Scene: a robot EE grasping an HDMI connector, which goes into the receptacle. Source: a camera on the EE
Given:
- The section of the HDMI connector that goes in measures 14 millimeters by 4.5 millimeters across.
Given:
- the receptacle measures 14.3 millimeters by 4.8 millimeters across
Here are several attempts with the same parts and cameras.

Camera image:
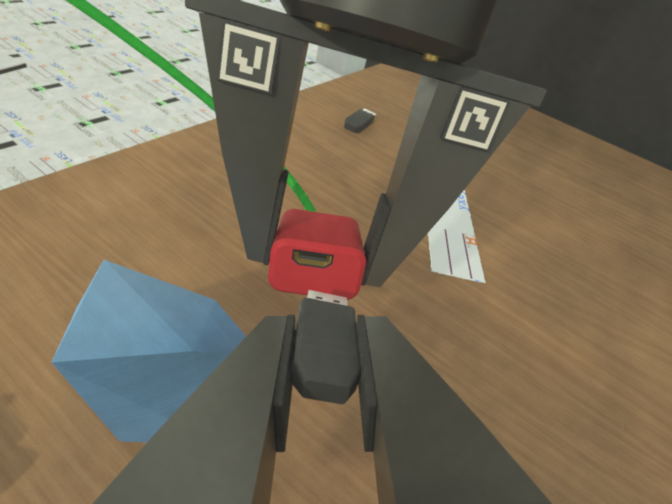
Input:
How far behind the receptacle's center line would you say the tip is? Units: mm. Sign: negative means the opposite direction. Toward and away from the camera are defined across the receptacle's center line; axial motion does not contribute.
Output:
7.7
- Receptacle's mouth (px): (312, 259)
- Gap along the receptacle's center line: 16.2 mm

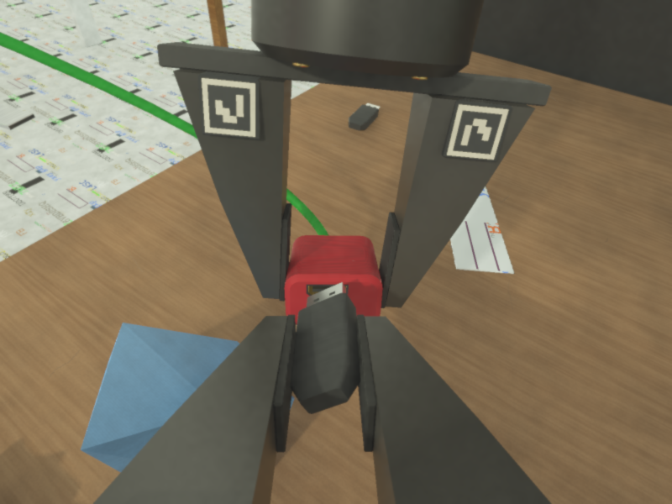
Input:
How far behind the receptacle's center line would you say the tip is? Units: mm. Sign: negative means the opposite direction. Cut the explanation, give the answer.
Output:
-4.2
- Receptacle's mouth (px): (327, 291)
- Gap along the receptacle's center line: 8.1 mm

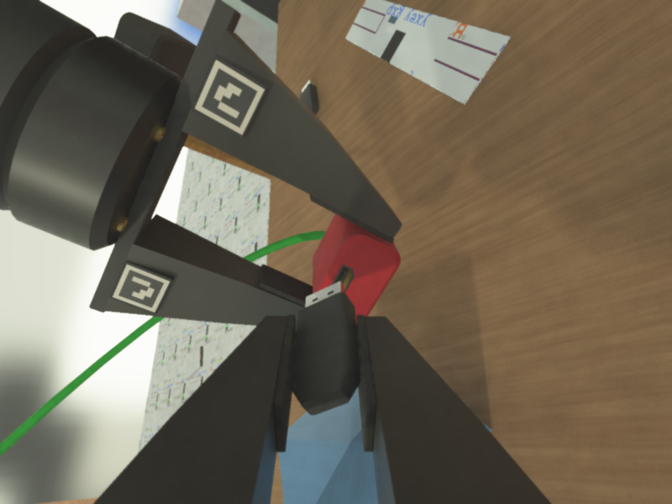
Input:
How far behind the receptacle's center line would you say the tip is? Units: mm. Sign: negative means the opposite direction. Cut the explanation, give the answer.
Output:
-3.4
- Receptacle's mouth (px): (340, 284)
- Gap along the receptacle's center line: 10.5 mm

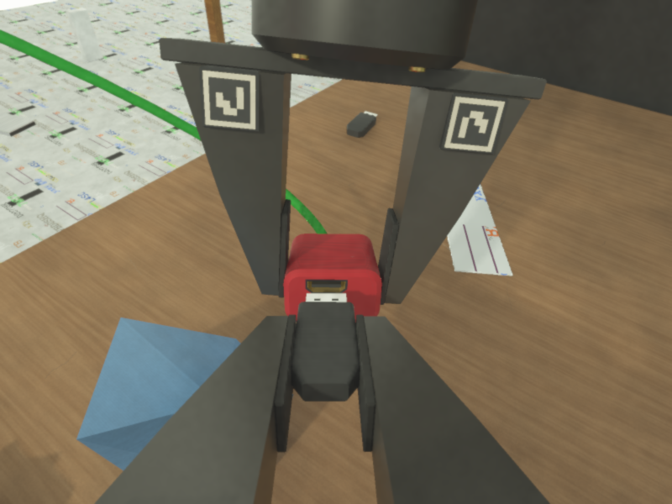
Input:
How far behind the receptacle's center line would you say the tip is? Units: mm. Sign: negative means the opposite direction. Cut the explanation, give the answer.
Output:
0.0
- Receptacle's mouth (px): (326, 286)
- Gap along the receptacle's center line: 8.5 mm

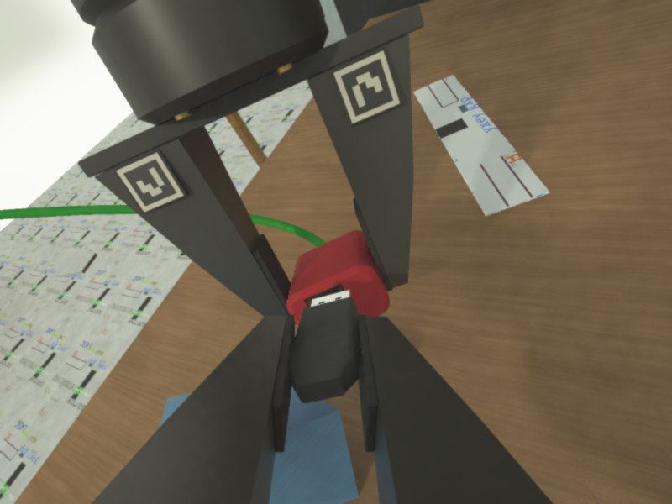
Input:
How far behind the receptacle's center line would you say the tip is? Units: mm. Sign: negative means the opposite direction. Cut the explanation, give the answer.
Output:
-3.8
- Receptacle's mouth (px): (325, 298)
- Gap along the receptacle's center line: 7.0 mm

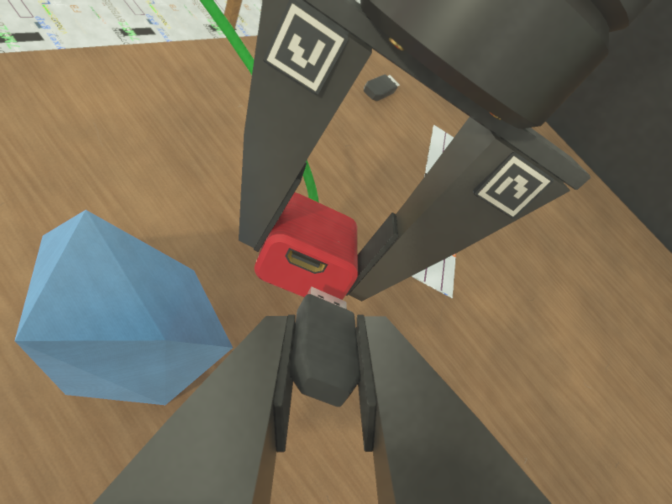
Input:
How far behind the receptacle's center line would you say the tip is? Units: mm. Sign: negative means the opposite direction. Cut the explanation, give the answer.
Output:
6.2
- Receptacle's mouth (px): (305, 262)
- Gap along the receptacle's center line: 11.8 mm

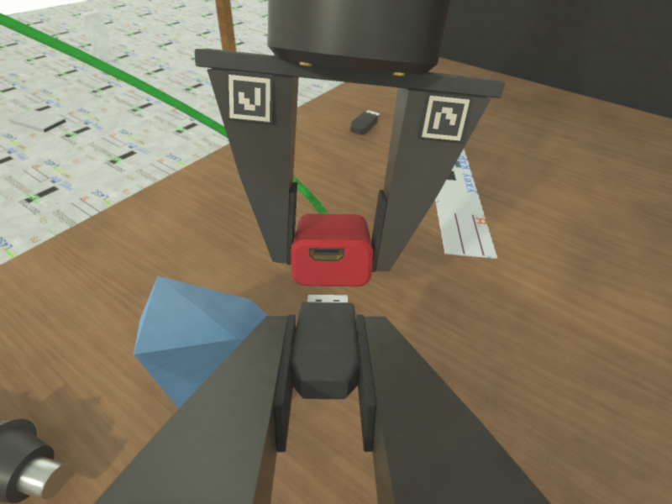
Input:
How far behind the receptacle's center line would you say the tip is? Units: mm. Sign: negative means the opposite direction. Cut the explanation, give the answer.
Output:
-0.7
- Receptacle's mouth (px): (326, 254)
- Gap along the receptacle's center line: 40.3 mm

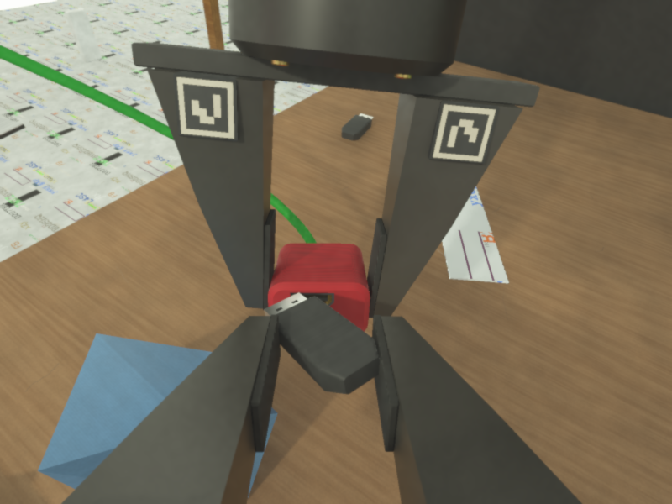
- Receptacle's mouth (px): (312, 300)
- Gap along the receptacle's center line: 4.8 mm
